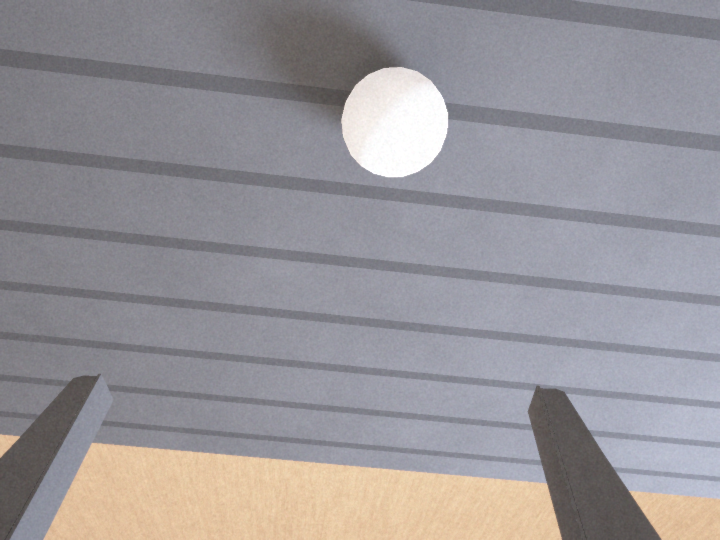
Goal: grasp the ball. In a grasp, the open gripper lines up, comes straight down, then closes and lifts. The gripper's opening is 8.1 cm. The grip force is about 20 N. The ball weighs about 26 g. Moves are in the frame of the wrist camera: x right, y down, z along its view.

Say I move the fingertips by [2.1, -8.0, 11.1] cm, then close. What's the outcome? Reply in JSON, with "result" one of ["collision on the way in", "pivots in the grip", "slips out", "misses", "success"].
{"result": "success"}

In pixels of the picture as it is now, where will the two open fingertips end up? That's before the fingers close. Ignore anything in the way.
[292, 130] and [489, 133]

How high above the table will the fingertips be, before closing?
2.6 cm
